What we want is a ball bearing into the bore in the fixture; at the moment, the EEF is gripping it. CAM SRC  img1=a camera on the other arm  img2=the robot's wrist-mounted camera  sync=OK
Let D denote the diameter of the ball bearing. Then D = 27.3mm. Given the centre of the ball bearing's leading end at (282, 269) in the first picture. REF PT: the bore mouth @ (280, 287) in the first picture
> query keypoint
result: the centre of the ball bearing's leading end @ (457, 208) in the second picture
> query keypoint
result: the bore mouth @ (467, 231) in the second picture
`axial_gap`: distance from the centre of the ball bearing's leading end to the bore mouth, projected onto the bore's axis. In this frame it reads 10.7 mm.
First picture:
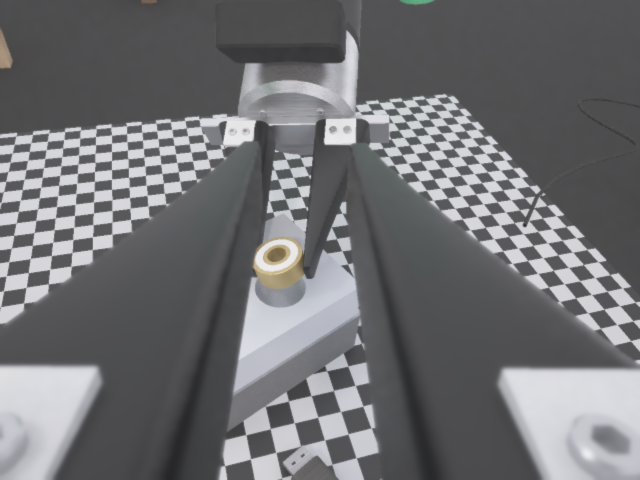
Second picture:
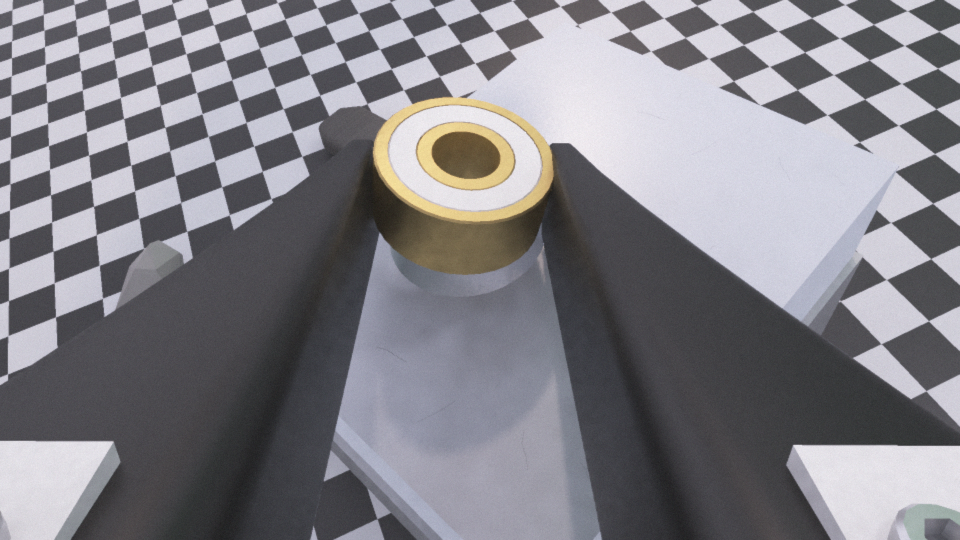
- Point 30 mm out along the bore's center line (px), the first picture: (281, 249)
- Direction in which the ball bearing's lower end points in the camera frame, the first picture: [0.20, 0.70, 0.68]
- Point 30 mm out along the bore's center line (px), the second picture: (438, 97)
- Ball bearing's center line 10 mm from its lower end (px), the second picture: (464, 162)
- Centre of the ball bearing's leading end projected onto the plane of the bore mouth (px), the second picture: (466, 248)
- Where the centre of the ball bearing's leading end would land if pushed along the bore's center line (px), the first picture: (281, 282)
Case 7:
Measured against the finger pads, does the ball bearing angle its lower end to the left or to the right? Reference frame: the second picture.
Left
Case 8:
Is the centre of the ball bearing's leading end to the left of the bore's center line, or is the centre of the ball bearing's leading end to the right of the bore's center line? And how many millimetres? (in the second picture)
0.8 mm left
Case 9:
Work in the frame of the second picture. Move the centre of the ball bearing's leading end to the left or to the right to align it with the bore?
Right
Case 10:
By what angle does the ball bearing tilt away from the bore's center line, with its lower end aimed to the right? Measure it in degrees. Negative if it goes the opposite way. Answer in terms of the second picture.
-15.3
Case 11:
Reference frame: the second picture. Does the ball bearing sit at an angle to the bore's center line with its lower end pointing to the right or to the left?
Left
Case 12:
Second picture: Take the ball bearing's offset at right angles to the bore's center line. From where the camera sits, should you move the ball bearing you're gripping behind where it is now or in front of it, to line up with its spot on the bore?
Behind
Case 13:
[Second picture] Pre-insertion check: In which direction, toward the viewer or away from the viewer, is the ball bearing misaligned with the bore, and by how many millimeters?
Toward the viewer, 3.8 mm
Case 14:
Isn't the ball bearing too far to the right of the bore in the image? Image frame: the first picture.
Yes
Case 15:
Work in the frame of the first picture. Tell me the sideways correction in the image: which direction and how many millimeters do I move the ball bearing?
Left, 0.8 mm
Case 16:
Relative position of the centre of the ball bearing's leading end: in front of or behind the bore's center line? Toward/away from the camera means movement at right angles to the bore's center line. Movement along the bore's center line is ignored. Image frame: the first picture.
Behind
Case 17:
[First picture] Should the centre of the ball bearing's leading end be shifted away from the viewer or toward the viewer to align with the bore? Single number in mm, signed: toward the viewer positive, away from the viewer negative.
3.8
